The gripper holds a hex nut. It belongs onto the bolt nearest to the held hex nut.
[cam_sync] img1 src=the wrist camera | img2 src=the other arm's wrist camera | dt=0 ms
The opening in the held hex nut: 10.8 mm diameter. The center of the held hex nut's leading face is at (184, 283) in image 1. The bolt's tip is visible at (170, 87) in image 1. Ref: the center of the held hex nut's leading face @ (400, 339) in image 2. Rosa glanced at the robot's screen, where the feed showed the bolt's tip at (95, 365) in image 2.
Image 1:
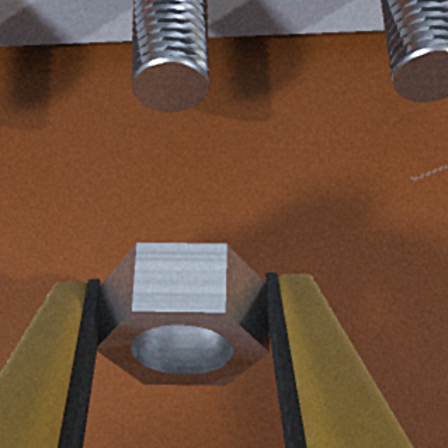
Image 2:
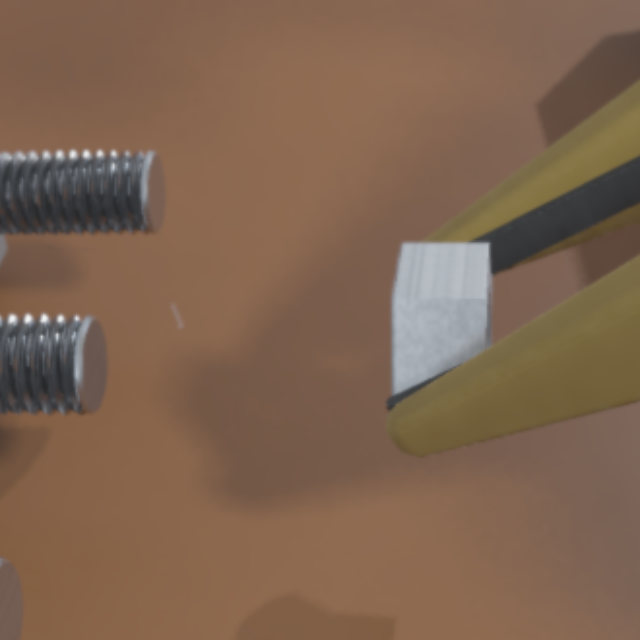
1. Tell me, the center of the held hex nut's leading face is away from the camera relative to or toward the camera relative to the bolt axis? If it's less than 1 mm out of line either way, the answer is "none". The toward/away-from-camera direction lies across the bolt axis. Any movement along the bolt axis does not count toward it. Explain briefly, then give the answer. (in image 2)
Image 2: leading end at (400, 339), bolt at (95, 365)
Image 1: leading end at (184, 283), bolt at (170, 87)
Let g be the gap along the axis, d the offset away from image 2's camera, and s the offset downward in image 2
s ≈ -2.6 mm
In image 2 it looks 28.9 mm out along the axis: 0.96 g + 0.27 d = 28.9
In image 1 it looks 1.7 mm across the axis (right is positive): 0.83 d - 0.55 s = 1.7
Solving: g = 30.0 mm, d = 0.3 mm
Answer: none

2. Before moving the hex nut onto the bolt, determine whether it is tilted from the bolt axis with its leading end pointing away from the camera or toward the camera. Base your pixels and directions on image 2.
away
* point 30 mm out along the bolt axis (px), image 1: (169, 292)
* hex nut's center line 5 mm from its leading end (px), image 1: (183, 322)
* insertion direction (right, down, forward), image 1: [-0.01, -0.89, 0.45]
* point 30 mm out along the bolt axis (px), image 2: (399, 366)
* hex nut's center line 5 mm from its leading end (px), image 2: (451, 339)
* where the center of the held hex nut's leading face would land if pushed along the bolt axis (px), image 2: (95, 338)
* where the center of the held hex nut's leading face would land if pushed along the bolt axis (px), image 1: (183, 76)
